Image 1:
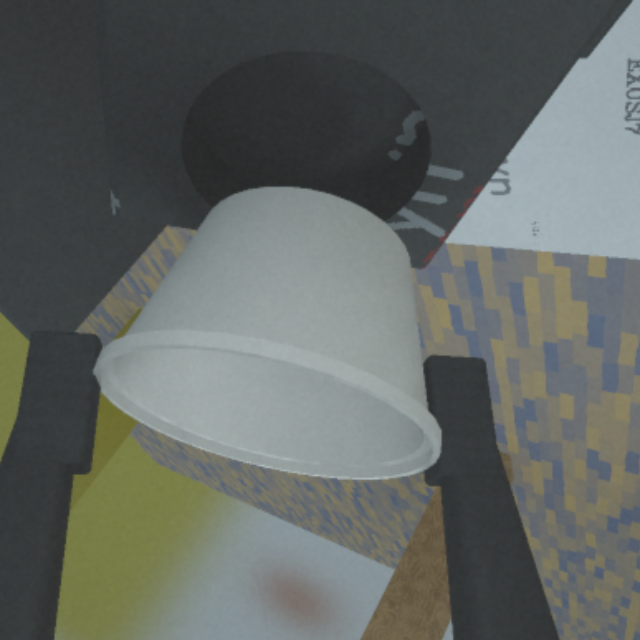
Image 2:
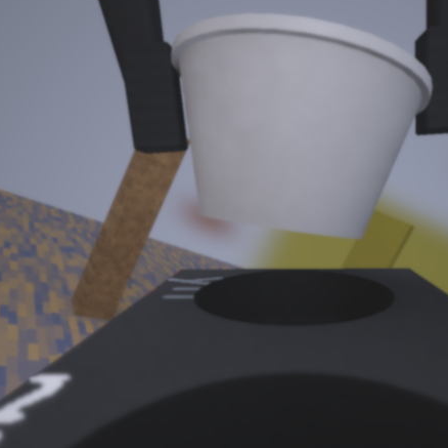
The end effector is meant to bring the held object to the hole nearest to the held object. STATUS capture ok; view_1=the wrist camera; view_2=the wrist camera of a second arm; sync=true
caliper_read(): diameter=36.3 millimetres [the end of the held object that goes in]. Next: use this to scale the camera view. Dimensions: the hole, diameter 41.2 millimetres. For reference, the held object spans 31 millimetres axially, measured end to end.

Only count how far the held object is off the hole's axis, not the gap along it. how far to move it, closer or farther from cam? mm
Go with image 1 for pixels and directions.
closer, 9.0 mm
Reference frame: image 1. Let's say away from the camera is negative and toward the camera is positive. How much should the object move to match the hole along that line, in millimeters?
+9.0 mm
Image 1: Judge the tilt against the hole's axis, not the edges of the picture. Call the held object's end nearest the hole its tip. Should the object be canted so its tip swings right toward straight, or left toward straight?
Left
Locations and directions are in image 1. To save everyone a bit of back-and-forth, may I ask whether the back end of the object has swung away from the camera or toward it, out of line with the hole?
Away
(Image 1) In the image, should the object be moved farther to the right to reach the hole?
No
